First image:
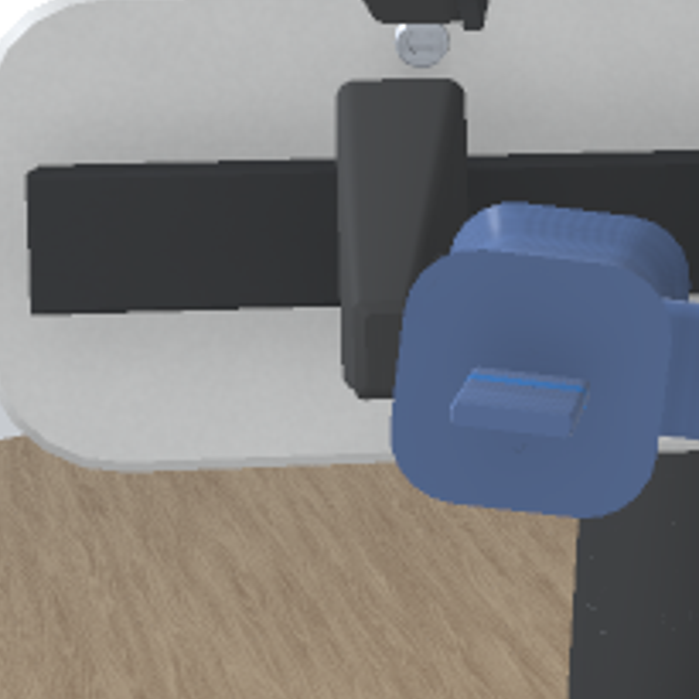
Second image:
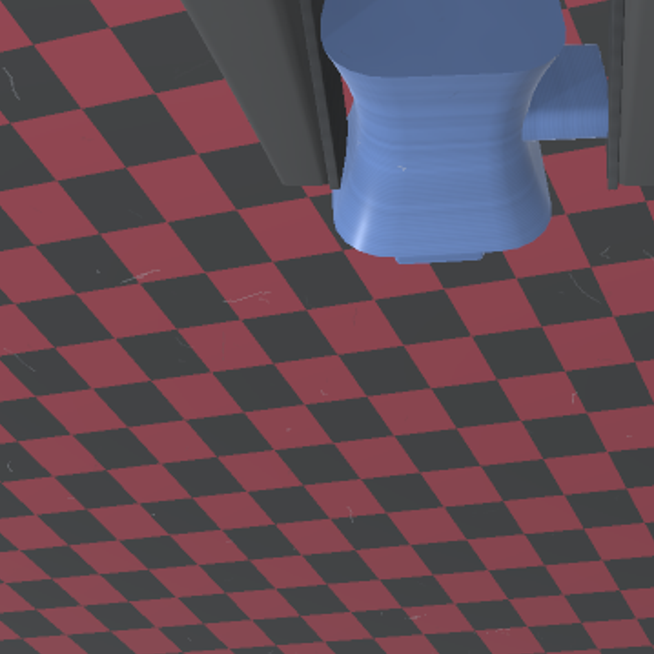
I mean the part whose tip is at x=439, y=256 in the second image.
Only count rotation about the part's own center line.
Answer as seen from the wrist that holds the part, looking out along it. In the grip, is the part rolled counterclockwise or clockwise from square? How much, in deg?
Counterclockwise, 8 degrees
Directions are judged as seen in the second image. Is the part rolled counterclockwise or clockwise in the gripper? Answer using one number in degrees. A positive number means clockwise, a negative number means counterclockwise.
-8
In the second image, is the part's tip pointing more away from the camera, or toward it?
Away
